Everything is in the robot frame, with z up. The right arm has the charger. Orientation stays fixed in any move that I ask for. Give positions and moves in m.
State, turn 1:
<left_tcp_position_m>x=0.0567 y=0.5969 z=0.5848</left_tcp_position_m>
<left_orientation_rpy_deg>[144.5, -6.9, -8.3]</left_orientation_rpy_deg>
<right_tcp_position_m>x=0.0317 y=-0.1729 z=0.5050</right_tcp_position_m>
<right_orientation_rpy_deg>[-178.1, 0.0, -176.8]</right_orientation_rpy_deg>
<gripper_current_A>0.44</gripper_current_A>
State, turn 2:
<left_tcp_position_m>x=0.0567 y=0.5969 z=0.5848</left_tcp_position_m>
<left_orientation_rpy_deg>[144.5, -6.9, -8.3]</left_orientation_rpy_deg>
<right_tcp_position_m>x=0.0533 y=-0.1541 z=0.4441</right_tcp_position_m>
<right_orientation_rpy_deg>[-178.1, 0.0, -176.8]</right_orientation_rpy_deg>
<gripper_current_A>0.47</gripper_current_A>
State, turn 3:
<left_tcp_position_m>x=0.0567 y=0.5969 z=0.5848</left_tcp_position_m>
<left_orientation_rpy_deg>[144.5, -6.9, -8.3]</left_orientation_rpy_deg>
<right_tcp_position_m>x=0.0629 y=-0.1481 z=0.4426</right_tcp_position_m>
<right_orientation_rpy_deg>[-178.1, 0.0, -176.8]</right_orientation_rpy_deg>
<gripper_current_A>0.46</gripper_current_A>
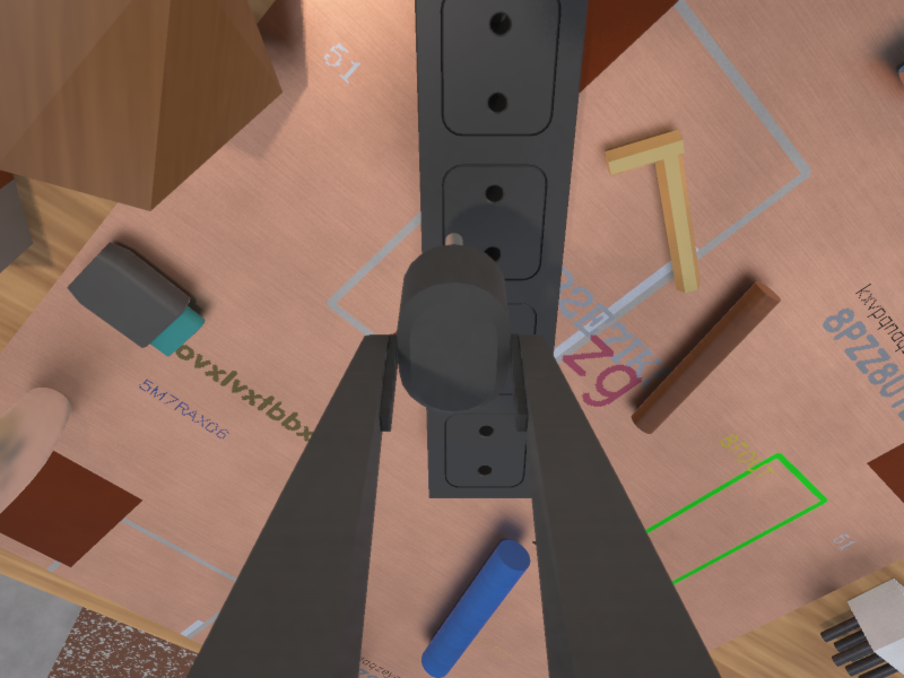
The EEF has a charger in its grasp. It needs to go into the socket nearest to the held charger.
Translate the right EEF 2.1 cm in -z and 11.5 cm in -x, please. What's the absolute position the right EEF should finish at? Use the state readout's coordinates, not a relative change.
x=-0.0521 y=-0.1481 z=0.4216
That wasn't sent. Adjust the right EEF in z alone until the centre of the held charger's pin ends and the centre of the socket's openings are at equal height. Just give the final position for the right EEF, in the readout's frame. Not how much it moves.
x=0.0629 y=-0.1481 z=0.4204
